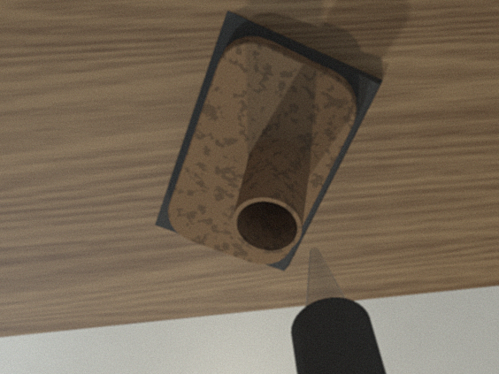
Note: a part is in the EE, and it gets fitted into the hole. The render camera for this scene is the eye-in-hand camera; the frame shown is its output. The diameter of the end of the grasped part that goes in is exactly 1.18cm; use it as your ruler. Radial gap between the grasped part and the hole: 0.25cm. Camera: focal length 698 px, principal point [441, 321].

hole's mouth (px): [267, 226]
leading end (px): [314, 251]
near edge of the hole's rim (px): [270, 201]
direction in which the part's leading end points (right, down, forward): [-0.25, -0.61, 0.75]
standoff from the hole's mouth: 2.4 cm
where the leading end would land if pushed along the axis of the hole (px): [320, 198]
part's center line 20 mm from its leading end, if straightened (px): [309, 304]
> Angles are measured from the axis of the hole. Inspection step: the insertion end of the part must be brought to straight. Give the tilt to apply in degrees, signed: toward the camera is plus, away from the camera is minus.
6°
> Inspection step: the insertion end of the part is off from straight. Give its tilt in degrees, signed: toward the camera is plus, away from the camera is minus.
-6°
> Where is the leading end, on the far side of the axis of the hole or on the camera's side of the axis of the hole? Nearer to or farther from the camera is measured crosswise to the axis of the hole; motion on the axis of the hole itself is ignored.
camera's side
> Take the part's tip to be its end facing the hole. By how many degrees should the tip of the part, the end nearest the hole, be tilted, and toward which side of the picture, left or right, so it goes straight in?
9° to the right
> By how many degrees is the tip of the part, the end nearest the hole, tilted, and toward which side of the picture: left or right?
9° to the left
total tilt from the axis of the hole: 11°
